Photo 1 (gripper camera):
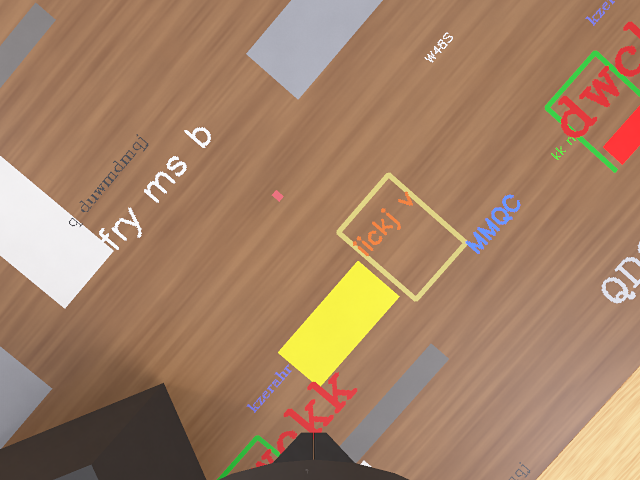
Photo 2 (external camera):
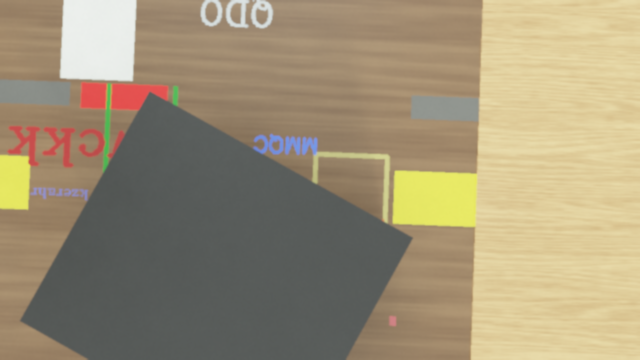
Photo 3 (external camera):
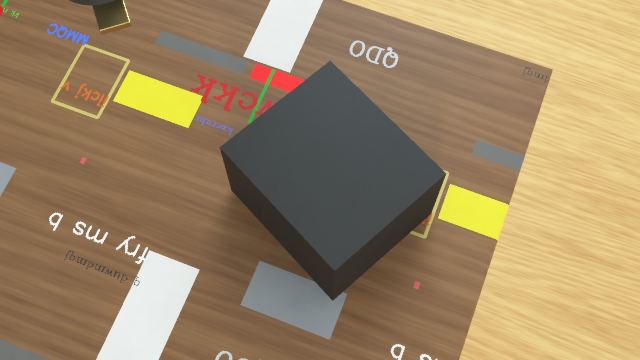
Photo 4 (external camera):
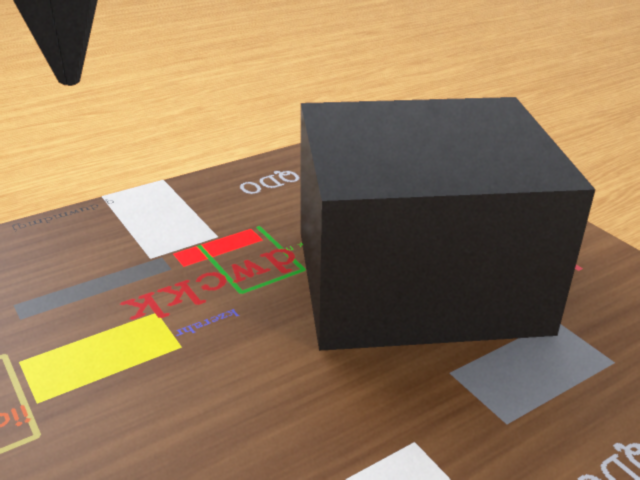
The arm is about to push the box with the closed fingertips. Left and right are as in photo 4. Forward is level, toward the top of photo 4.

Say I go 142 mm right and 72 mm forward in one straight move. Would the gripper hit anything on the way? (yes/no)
no
